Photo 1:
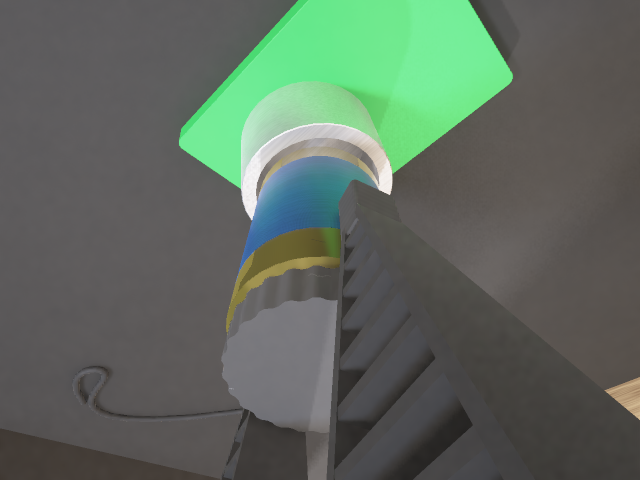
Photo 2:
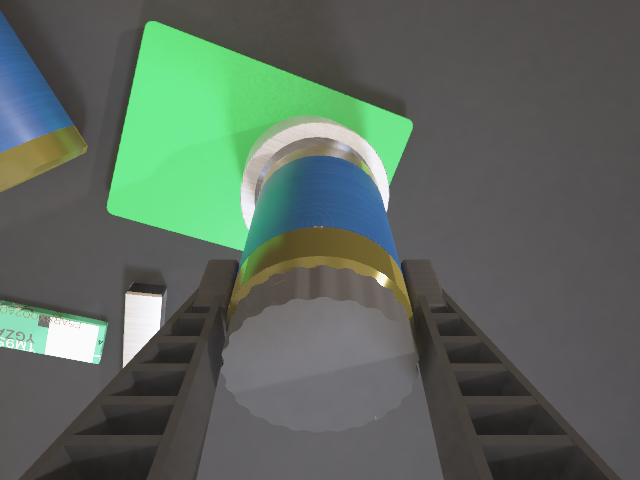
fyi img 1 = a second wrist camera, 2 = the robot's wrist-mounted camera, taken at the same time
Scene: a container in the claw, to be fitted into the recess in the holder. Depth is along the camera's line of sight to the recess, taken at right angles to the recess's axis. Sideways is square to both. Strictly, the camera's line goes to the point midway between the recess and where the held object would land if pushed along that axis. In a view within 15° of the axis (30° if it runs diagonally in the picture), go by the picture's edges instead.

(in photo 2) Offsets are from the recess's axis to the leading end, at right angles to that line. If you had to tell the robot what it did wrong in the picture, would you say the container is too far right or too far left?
I'd say it's too far right.
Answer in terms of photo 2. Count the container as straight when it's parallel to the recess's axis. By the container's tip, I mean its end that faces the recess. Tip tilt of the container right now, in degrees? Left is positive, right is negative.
-11°
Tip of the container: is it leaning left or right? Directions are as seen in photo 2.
Right.
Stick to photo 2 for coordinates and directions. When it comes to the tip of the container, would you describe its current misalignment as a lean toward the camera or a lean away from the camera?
Toward
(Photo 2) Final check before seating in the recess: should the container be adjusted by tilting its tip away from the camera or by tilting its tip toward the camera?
It should be adjusted by tilting its tip 8° away from the camera.
